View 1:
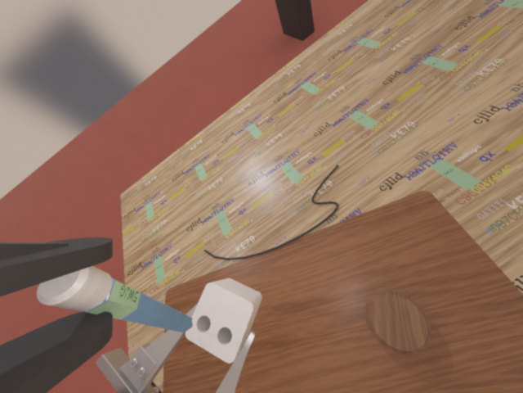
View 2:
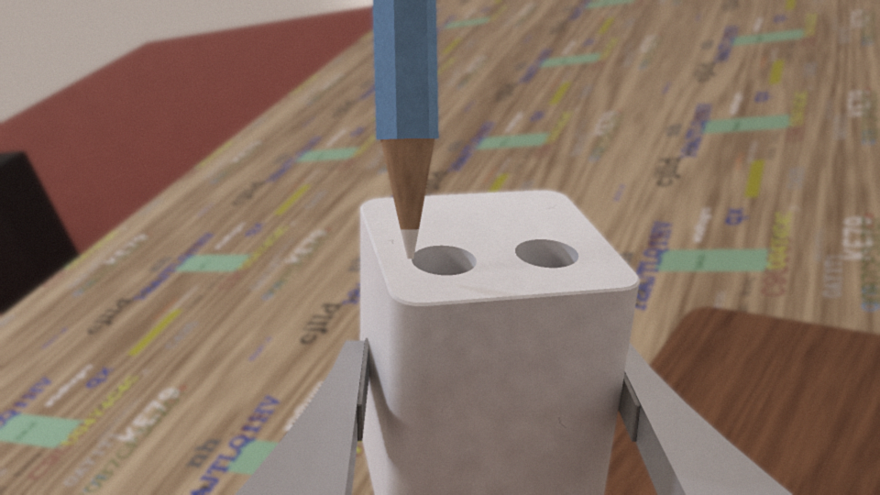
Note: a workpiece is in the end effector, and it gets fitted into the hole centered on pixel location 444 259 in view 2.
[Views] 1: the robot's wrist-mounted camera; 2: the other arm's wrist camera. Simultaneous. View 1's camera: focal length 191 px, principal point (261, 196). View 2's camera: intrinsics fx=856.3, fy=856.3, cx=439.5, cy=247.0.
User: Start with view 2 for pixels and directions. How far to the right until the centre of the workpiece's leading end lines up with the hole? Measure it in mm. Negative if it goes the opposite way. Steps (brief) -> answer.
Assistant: Leading end at (410, 258), hole at (444, 259)
Gap along the axis ≈ 2.3 mm
Pushed straight in, it lands at (409, 273)
Its miss has a component of 33.5 px to the left
Scale that way ≈ 7.14 px/mm
Offset = 33.5 / 7.14 = 4.7 mm
=> 4.7
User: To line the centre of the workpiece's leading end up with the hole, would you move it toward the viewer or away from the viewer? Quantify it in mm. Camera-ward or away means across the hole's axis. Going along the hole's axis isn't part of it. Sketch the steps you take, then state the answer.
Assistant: View 2: leading end at (410, 258), hole at (444, 259)
View 1: leading end at (192, 326), hole at (203, 323)
Let g be the gap along the axis, d the offset away from view 2's camera, and s the offset to the right in view 2
s ≈ -4.7 mm
In view 2 it looks 0.0 mm out along the axis: 0.89 g + 0.46 d + 0.01 s = 0.0
In view 1 it looks 6.3 mm out along the axis: 0.43 g - 0.84 d - 0.32 s = 6.3
Solving: g = 2.4 mm, d = -4.5 mm
=> 4.5 mm away
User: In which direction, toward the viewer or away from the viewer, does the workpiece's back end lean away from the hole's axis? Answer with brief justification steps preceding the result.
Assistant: If it were straight, the workpiece would be seen about 63° from end-on
It's seen about 84° from end-on
Its back end leans 84 - 63 = 21° away from the viewer, so its leading end points toward the viewer
=> Away
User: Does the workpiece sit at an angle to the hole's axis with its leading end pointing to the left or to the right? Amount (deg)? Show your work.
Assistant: Leading end at (410, 258)
30 mm back along its center line: (405, 34)
If it were straight, that would be at (417, 37)
The difference has a component of 14.4 px to the left
At about 7.88 px/mm, that's 14.4 / 7.88 = 1.8 mm
Its back end leans asin(1.8 / 30) = 3° that way, so its leading end points to the right
=> 3° right
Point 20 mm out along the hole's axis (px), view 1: (188, 334)
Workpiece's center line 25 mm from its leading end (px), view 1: (180, 322)
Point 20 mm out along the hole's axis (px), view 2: (450, 125)
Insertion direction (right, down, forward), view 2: [-0.04, 0.89, 0.44]
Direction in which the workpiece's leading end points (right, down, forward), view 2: [0.02, 0.99, 0.10]
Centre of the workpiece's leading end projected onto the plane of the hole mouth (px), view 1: (193, 325)
